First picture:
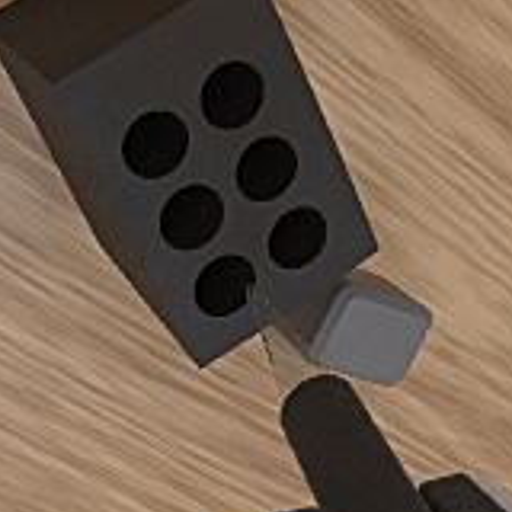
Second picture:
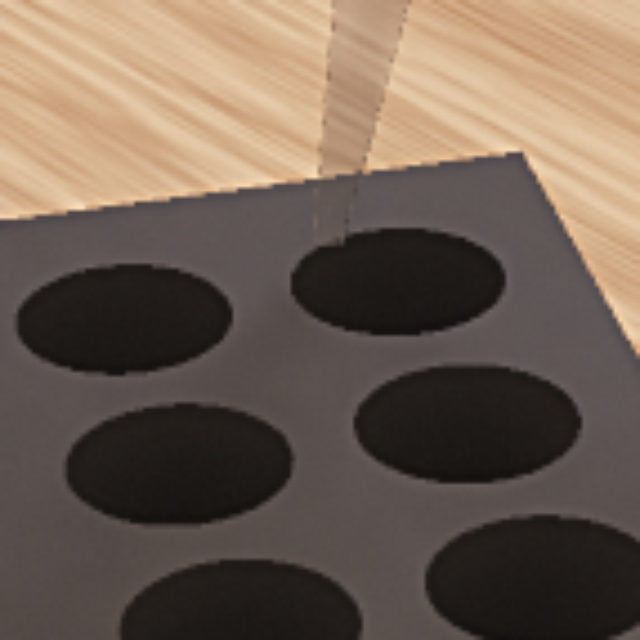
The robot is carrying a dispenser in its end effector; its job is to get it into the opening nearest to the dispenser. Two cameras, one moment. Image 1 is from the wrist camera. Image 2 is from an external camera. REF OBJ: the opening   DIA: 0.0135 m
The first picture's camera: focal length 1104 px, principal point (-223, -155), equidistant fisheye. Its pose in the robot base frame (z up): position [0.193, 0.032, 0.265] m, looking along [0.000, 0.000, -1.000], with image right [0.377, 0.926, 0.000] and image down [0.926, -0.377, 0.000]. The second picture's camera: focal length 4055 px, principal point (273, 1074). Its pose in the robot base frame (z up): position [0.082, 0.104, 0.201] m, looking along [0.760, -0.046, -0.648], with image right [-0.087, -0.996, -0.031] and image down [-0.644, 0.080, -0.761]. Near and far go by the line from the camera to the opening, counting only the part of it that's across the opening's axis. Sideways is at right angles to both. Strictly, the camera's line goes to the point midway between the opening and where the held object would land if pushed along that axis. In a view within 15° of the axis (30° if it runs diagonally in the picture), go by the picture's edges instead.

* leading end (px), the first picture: (250, 288)
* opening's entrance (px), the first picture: (225, 286)
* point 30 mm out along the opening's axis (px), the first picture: (288, 348)
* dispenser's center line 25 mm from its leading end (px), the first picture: (280, 341)
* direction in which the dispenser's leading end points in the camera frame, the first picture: [0.19, 0.00, 0.98]
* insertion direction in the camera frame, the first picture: [0.00, 0.00, 1.00]
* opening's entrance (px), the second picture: (398, 280)
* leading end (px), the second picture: (328, 237)
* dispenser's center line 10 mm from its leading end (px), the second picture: (354, 95)
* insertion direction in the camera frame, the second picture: [0.03, 0.76, 0.65]
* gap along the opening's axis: 2.4 mm
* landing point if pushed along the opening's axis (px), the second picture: (328, 271)
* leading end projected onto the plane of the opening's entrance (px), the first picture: (245, 283)
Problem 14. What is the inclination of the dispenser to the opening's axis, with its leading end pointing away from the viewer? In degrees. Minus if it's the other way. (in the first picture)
8
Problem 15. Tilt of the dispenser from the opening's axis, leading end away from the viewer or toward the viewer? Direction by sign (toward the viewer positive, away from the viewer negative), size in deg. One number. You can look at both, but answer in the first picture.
-8
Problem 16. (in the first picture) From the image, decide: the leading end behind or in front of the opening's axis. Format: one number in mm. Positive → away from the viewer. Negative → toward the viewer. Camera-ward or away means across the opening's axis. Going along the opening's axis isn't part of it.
3.3
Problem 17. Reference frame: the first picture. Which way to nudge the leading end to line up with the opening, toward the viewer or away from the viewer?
toward
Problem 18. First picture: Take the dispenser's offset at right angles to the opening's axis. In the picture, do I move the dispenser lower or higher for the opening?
Move it lower in the picture.
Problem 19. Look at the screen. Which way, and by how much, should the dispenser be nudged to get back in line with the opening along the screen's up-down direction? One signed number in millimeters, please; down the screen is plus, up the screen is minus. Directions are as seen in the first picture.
+3.1 mm
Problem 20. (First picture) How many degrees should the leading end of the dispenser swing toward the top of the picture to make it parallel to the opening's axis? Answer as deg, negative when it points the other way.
-7
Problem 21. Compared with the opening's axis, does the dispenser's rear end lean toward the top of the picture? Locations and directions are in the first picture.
no
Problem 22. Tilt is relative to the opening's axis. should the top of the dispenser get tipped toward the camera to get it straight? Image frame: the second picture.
no
